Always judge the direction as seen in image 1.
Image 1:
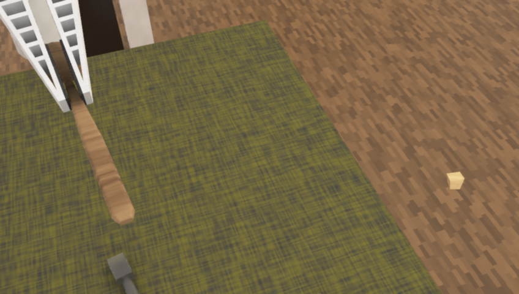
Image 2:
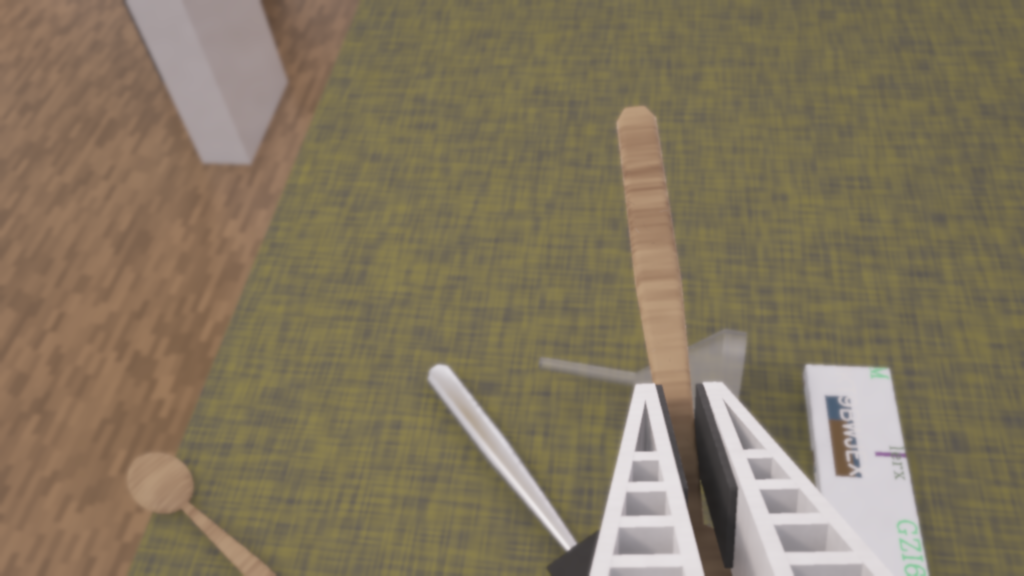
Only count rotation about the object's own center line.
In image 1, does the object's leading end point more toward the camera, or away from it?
Toward
